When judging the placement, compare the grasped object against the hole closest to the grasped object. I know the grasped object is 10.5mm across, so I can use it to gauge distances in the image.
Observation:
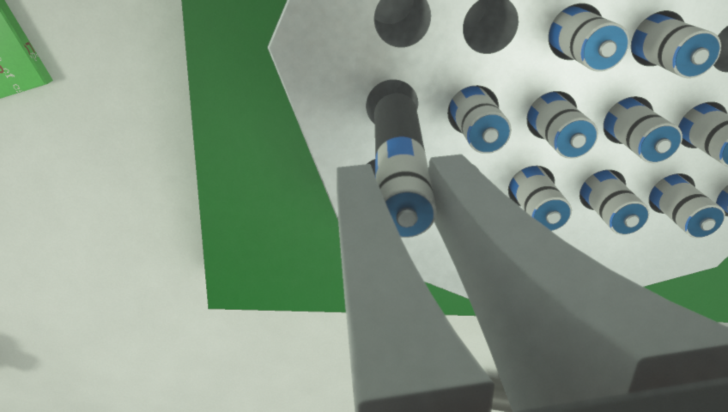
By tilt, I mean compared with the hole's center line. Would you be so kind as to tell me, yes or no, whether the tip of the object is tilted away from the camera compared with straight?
No
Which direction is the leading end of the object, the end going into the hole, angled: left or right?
right
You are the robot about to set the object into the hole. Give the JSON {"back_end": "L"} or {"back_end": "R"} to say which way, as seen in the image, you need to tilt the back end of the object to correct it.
{"back_end": "R"}
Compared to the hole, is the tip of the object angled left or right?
Right.
